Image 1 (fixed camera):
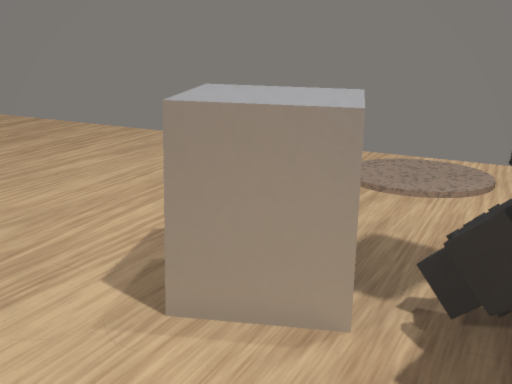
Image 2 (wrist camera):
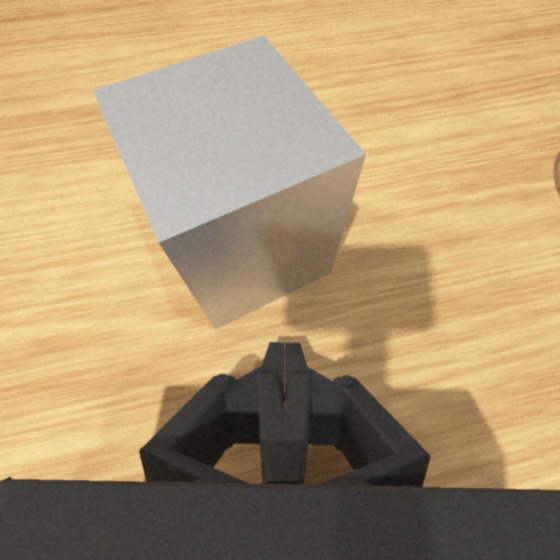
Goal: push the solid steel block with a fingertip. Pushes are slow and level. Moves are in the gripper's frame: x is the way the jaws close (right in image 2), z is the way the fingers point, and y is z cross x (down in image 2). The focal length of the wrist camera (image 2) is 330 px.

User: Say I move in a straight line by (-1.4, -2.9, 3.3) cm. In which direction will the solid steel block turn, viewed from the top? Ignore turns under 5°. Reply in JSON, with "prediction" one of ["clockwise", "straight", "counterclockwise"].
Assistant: {"prediction": "straight"}

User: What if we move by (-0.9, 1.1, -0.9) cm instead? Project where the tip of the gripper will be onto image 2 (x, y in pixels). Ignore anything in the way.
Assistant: (262, 400)

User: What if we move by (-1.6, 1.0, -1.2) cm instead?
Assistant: (241, 406)
